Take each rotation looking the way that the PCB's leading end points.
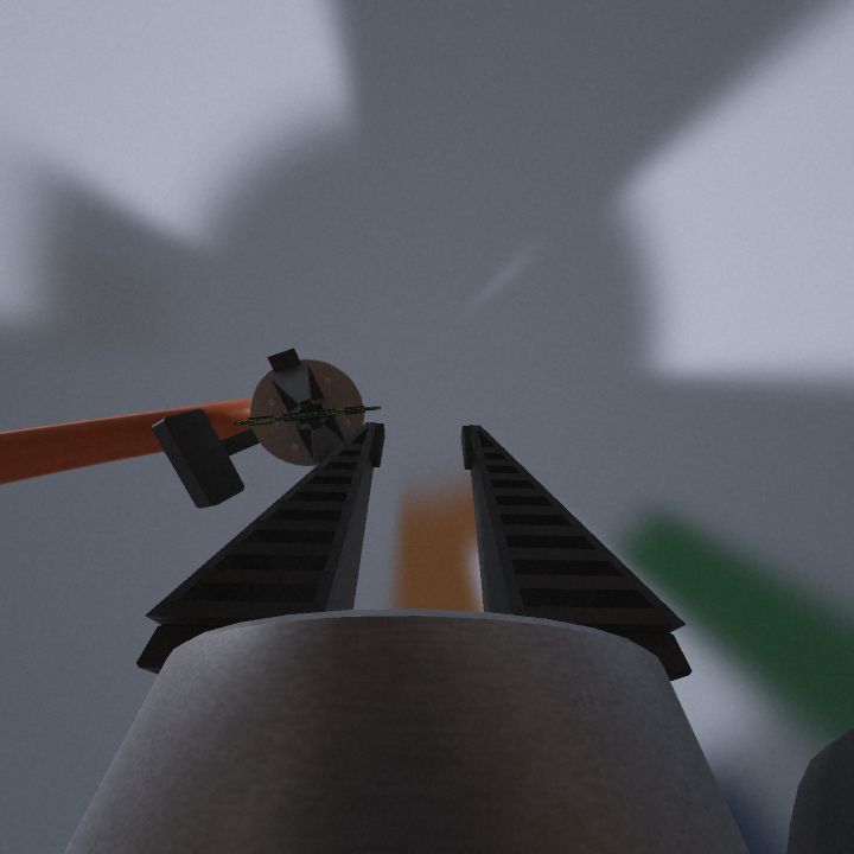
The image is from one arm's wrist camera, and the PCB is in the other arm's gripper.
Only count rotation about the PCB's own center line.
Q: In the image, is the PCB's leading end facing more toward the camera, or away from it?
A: Toward
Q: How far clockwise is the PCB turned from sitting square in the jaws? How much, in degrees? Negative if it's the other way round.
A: -17
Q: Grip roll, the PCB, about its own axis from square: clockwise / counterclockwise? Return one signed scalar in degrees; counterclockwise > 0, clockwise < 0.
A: 17
